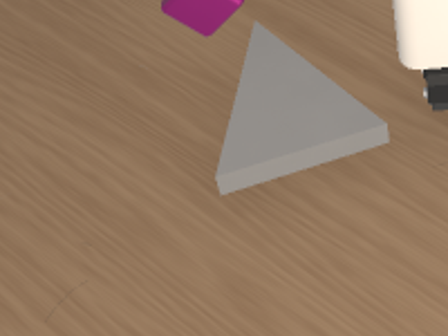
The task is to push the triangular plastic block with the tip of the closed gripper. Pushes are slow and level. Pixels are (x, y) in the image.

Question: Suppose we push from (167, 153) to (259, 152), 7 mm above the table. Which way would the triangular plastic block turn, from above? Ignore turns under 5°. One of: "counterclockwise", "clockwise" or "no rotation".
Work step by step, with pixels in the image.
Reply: In the image, it goes mostly right.
The center of mass is at (287, 111).
The push's line passes below the center of mass.
Pushing right, below the center of mass, turns it counterclockwise.
Answer: counterclockwise
